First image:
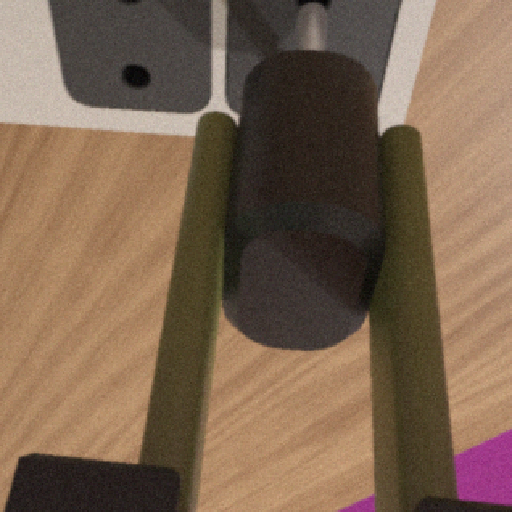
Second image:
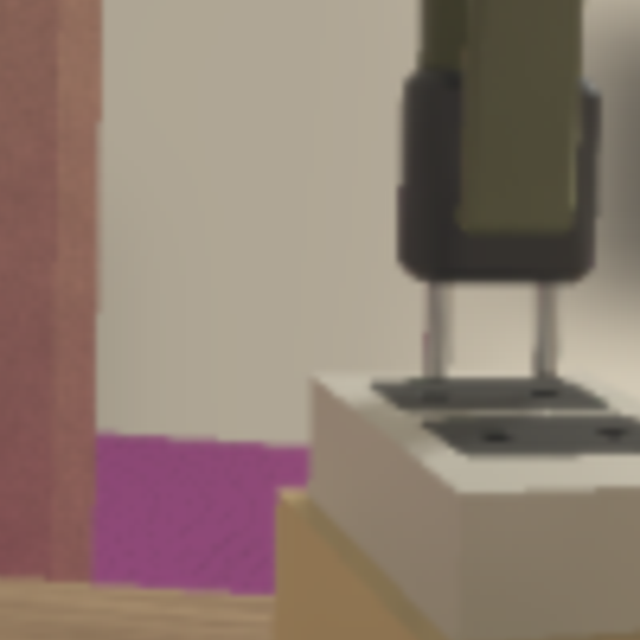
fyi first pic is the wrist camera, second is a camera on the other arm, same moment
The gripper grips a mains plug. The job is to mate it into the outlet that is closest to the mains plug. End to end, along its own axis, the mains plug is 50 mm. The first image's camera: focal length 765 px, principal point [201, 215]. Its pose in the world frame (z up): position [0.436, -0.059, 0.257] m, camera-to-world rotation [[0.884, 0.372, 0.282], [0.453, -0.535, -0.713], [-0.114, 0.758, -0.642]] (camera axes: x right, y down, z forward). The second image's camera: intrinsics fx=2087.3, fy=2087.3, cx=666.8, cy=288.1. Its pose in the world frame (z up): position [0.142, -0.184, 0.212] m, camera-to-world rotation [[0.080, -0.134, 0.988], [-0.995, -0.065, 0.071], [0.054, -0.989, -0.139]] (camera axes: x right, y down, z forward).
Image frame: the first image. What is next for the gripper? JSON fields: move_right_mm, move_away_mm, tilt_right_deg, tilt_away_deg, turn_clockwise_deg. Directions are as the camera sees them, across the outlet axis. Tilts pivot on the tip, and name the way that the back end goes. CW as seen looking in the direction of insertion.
{"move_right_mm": 0.0, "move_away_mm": -0.3, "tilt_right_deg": 0, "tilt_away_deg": 0, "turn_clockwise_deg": 0}
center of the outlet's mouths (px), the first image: [307, 46]
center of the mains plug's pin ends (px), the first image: [307, 58]
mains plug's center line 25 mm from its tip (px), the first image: [303, 160]
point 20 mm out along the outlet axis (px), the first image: [304, 123]
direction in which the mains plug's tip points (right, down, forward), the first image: [0.11, -0.76, 0.64]
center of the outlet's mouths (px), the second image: [488, 394]
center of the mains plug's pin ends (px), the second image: [490, 377]
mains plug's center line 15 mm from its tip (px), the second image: [494, 287]
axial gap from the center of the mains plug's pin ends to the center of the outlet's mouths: 2.9 mm
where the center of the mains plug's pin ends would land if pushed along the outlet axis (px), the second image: [489, 394]
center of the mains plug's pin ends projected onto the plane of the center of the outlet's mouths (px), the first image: [307, 48]
